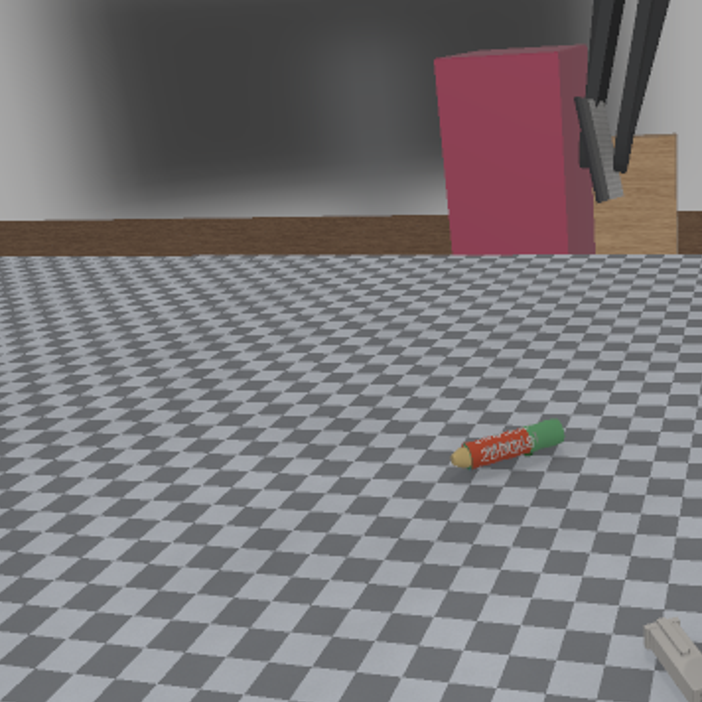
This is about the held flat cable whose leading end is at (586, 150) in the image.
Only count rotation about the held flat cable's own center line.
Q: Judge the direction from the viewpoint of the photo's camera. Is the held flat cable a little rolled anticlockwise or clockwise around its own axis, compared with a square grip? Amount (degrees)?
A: Anticlockwise, 20°
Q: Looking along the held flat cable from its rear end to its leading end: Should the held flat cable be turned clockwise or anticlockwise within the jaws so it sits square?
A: Anticlockwise
